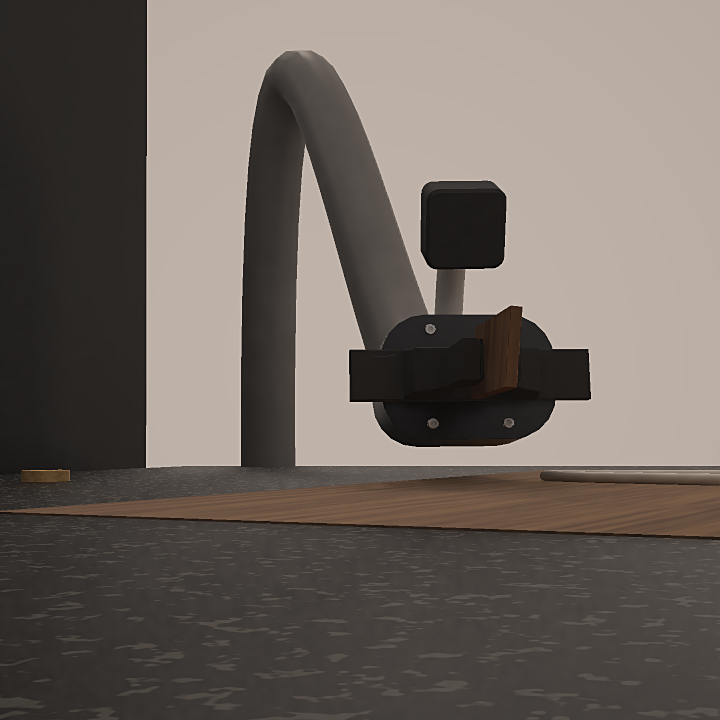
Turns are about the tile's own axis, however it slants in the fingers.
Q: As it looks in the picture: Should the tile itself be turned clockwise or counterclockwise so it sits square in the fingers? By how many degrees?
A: counterclockwise, 5.6 degrees

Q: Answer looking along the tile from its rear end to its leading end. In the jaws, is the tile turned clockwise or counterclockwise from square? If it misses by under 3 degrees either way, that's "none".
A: counterclockwise

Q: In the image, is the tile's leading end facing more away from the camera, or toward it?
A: toward

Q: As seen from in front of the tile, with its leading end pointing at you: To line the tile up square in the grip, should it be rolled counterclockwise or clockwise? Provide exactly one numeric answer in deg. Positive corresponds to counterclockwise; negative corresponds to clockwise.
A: 5.6

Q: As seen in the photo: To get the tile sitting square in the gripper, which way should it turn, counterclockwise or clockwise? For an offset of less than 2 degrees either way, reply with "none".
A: counterclockwise
